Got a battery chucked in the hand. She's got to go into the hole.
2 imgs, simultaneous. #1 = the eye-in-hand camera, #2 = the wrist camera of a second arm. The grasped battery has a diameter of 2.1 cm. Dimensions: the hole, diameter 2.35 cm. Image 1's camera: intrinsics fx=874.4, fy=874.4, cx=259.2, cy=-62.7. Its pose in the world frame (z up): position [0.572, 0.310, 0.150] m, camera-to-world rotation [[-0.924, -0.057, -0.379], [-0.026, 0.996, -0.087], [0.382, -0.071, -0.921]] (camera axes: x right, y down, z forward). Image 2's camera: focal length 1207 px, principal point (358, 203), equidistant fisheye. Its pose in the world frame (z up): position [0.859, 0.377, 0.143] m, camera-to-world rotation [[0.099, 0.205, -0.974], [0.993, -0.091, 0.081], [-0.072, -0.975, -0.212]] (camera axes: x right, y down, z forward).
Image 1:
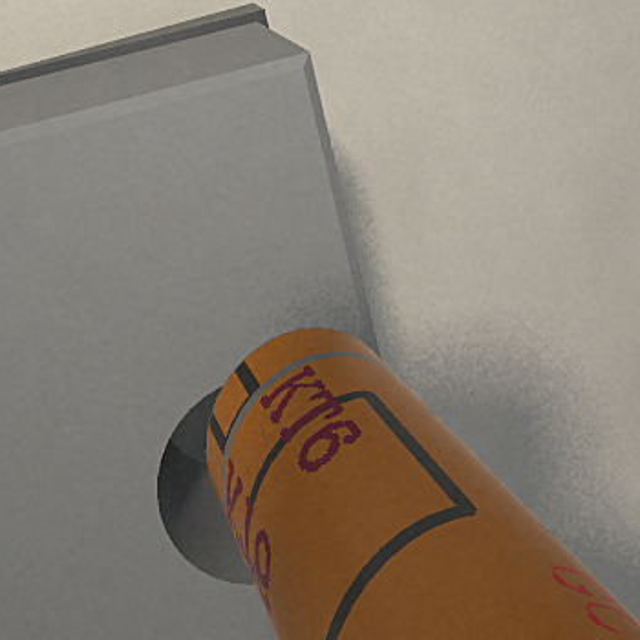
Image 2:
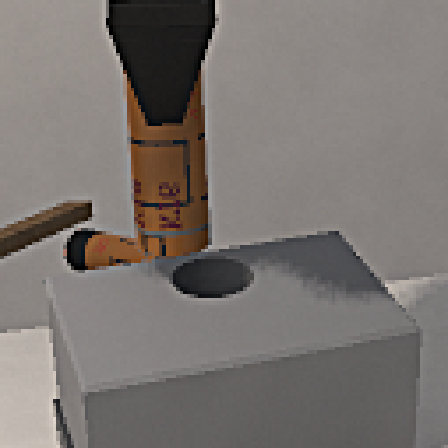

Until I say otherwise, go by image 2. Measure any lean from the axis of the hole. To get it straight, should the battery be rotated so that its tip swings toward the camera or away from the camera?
Away from the camera
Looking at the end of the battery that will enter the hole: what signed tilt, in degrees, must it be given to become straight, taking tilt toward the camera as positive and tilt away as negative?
-9°
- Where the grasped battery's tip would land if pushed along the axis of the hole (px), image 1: (288, 385)
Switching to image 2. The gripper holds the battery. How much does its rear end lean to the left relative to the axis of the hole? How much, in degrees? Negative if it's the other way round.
1
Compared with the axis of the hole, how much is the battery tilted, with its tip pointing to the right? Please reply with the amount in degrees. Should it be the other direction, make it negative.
1
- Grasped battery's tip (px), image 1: (303, 428)
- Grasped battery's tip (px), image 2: (173, 244)
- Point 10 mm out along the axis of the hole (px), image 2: (211, 245)
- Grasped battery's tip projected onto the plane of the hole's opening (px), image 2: (175, 273)
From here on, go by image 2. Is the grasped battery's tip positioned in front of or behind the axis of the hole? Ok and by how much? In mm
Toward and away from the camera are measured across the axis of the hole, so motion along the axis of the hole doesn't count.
Behind, 3.0 mm
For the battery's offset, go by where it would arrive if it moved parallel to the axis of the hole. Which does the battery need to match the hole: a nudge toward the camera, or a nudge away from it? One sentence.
It needs a nudge toward the camera.
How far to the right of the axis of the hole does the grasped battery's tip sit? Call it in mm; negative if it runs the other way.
-10.4
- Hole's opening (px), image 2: (212, 276)
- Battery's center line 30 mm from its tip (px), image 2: (167, 141)
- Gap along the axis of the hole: 9.2 mm
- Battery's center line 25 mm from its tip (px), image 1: (415, 595)
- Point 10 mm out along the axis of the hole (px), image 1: (275, 538)
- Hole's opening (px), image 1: (261, 479)
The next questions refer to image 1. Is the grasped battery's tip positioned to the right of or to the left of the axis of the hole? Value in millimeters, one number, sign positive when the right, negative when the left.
5.9
